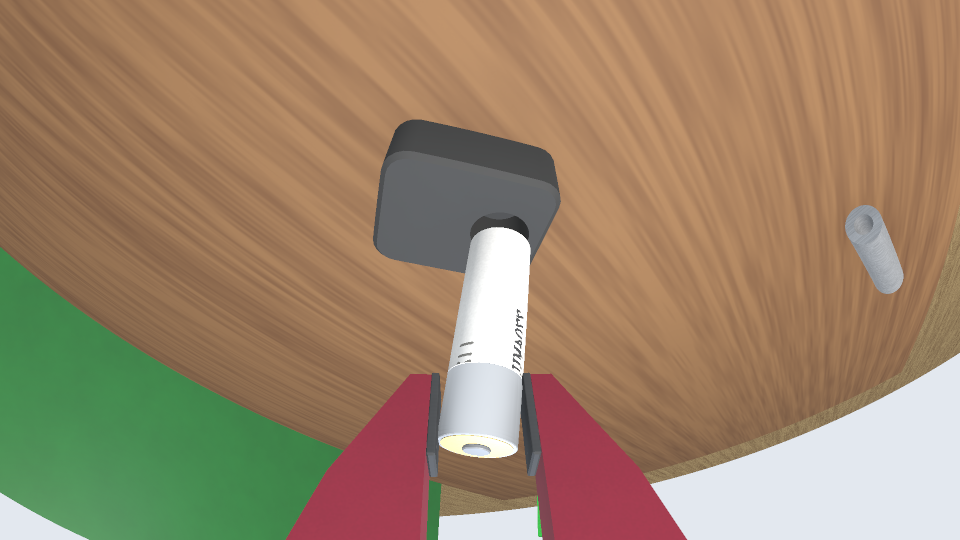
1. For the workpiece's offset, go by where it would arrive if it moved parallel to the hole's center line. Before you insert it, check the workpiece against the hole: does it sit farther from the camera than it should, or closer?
Closer
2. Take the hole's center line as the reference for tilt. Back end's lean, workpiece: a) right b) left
b
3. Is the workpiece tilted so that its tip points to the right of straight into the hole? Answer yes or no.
yes
